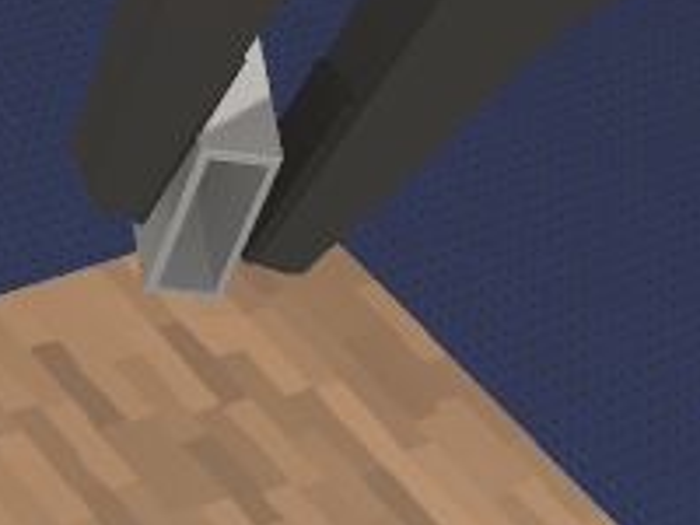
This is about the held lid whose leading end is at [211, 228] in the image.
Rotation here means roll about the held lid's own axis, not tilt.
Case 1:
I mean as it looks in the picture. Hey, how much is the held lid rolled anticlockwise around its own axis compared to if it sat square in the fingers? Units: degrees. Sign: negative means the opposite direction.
17

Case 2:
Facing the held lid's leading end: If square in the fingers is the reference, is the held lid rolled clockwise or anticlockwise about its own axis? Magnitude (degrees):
anticlockwise, 17 deg

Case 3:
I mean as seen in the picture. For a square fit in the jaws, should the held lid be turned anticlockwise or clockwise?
clockwise
